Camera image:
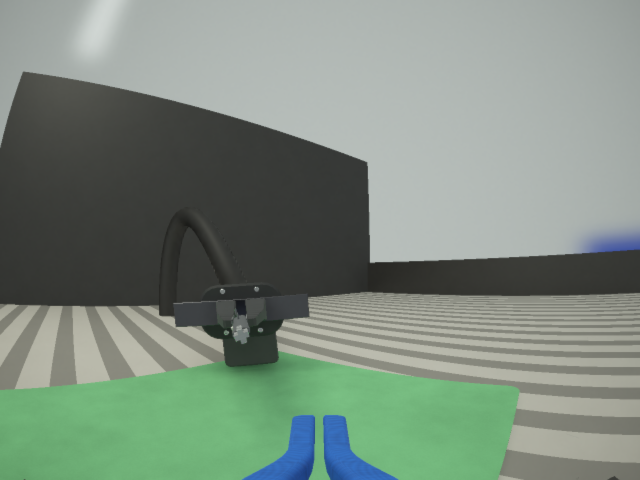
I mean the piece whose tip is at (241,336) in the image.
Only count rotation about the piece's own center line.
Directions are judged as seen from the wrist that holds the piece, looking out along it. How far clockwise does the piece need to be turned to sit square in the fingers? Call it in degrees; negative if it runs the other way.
-16
